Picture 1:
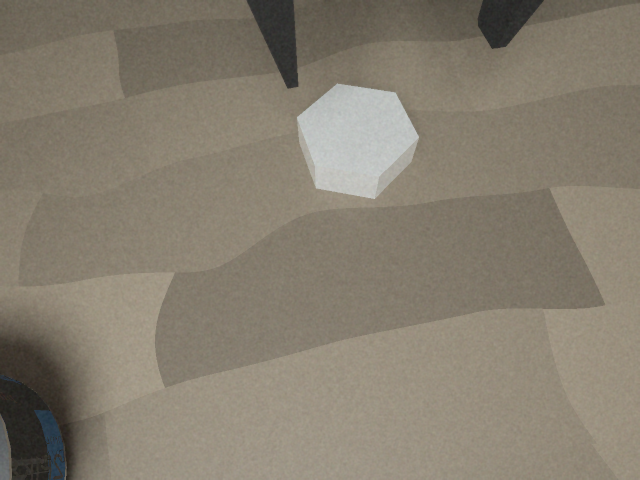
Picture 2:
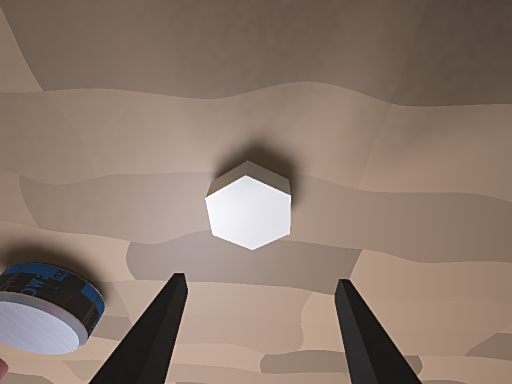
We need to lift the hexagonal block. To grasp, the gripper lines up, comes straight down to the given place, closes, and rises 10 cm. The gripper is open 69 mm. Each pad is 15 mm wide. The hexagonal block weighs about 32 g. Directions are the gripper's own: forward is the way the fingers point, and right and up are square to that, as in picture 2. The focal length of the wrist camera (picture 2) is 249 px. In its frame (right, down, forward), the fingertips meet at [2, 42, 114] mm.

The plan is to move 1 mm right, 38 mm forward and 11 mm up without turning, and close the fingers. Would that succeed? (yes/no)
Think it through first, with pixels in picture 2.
Open fingertips: [203, 212] and [326, 215]
Their height above the table: 21 mm
Way in: clear.
Between the pads: nothing. They close 3 mm short of it.
Answer: no
